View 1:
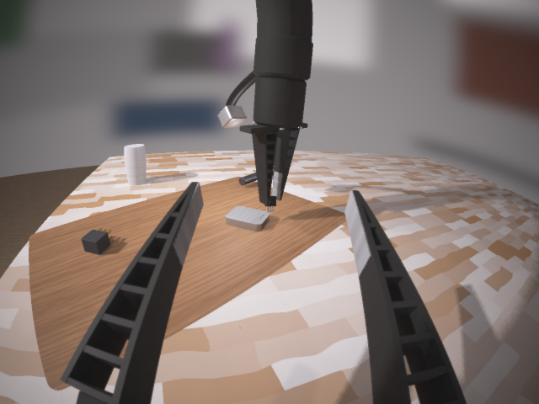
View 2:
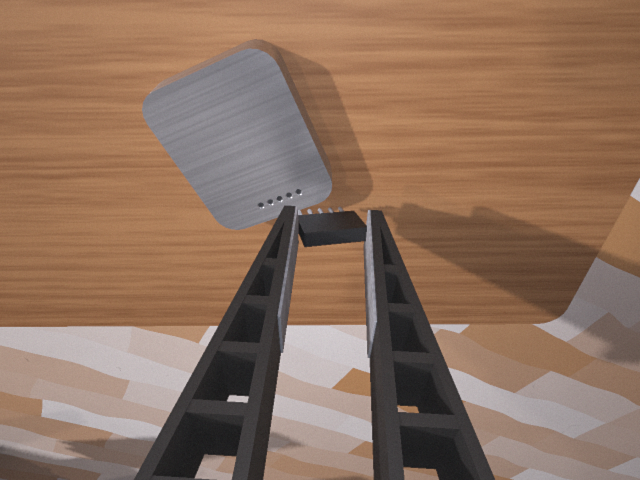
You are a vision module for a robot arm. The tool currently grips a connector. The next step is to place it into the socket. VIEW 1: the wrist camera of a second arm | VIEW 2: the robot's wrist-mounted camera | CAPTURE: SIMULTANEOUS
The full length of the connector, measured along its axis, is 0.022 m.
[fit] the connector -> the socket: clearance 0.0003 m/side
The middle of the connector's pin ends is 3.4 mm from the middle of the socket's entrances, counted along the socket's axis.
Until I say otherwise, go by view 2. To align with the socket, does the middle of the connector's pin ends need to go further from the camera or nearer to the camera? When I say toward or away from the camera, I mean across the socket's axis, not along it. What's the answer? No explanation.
nearer
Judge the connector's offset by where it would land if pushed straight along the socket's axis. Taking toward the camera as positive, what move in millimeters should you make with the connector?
1 mm
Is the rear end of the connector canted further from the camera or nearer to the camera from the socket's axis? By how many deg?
15 degrees nearer
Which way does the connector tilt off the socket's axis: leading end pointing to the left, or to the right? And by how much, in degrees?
11 degrees left
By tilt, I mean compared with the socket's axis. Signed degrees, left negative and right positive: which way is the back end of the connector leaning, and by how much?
+11°
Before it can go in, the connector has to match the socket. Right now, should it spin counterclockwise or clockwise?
counterclockwise
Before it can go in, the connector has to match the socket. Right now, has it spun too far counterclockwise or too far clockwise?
clockwise
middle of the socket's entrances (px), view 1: (262, 216)
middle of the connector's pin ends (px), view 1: (270, 212)
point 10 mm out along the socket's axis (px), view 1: (262, 209)
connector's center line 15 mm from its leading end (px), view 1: (270, 201)
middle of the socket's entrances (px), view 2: (279, 198)
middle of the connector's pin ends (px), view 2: (319, 210)
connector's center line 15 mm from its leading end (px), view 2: (330, 227)
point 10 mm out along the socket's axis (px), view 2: (277, 216)
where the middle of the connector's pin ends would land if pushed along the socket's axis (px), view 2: (319, 204)
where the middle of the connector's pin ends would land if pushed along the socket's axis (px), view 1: (270, 214)
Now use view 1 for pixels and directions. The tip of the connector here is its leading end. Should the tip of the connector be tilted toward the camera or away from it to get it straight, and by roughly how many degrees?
Away from the camera, 19°
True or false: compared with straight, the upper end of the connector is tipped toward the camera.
False
